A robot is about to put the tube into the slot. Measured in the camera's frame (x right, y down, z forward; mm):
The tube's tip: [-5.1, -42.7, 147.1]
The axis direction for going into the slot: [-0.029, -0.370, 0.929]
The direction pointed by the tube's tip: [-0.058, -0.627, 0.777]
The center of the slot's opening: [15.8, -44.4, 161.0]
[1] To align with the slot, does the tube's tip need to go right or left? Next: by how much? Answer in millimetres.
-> Right, 21 mm

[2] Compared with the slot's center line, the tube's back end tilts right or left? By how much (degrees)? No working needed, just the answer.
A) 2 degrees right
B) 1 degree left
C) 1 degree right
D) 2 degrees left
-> A

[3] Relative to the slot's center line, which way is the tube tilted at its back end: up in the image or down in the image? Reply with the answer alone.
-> Down

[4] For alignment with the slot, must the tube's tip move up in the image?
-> No
